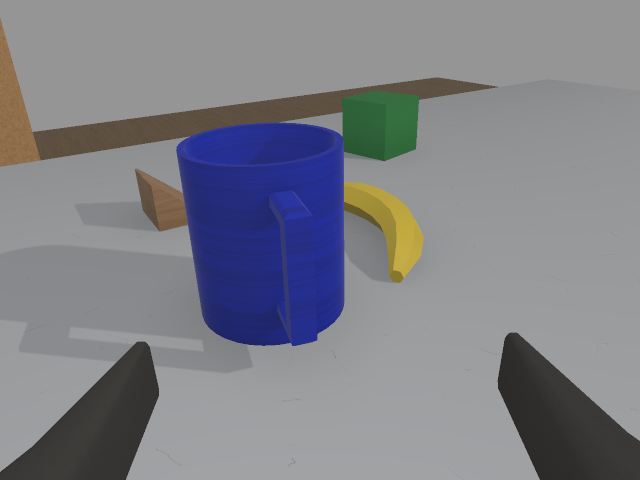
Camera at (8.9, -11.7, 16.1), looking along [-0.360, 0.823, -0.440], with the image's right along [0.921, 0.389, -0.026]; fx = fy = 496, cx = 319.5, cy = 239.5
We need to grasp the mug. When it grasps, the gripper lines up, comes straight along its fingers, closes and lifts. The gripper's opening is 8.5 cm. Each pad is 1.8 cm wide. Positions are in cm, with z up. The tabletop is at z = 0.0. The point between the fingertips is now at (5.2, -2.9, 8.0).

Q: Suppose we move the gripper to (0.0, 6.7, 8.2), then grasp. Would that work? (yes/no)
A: yes
